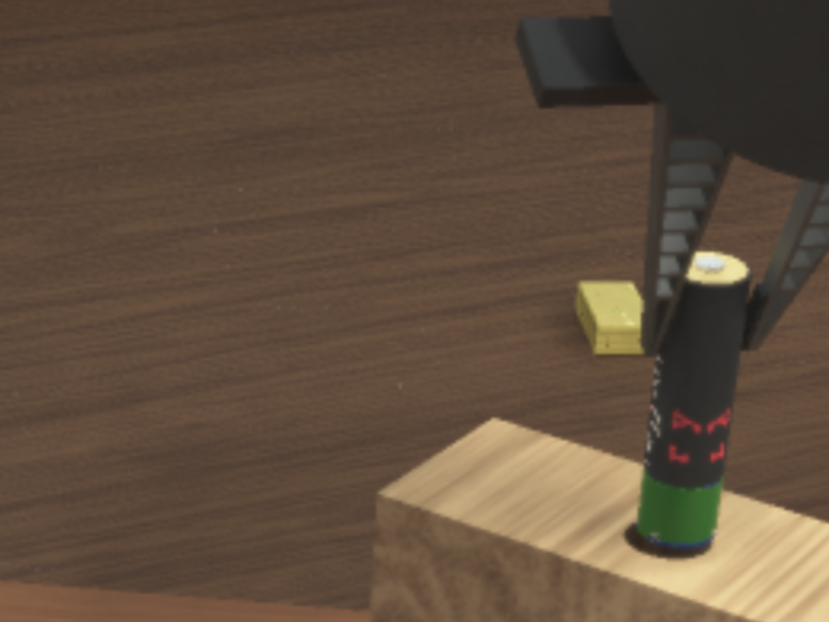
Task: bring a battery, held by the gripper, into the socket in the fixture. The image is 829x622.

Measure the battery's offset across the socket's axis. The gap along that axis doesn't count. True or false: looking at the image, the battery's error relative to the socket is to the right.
True
